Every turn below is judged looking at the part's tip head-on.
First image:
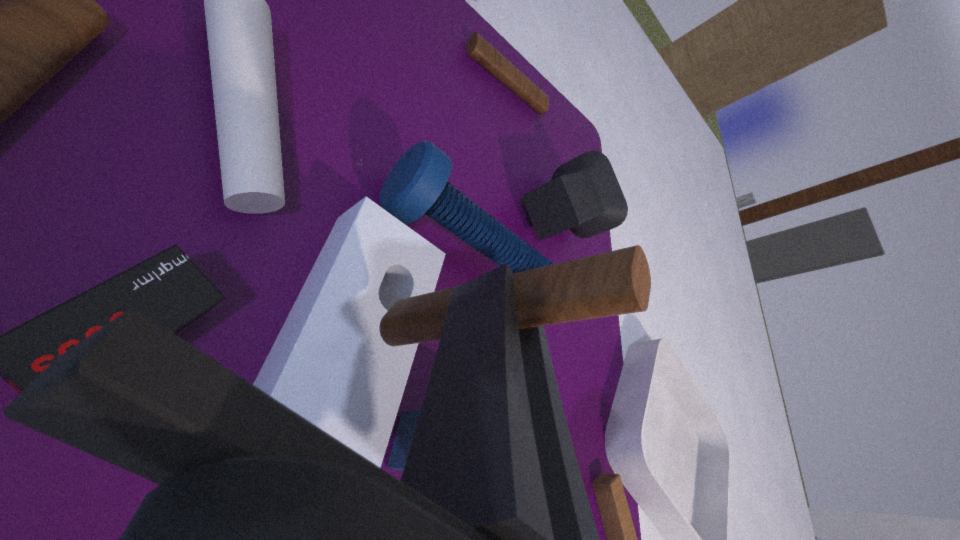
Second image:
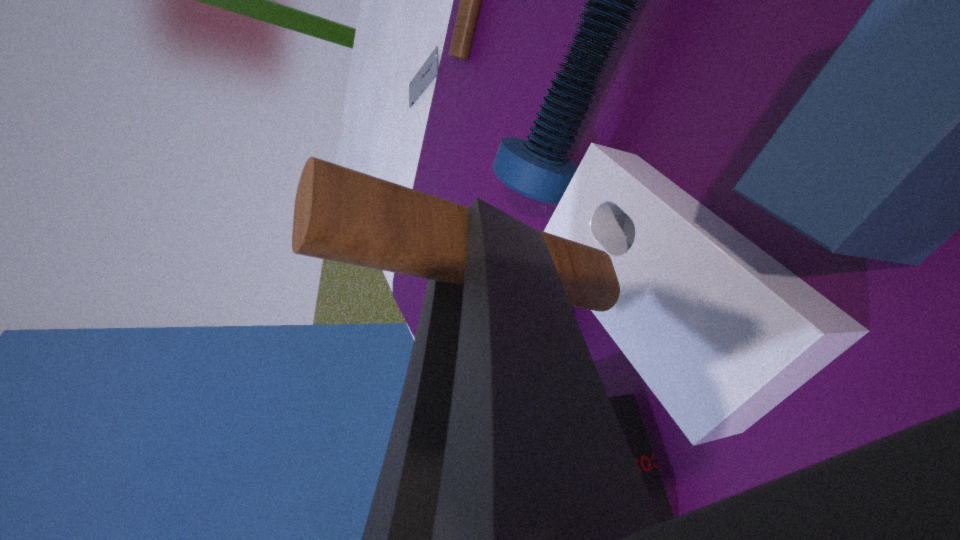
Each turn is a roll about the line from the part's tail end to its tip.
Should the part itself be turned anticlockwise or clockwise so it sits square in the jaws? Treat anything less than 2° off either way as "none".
clockwise
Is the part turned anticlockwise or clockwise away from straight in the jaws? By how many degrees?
anticlockwise, 13°
